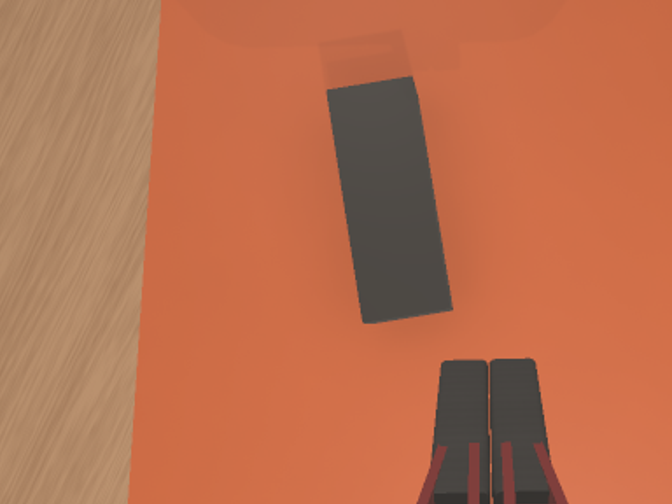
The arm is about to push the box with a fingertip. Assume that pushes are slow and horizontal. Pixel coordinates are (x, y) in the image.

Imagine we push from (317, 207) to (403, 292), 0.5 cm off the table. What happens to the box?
It slides, and turns counterclockwise by about 20° (seen from above).
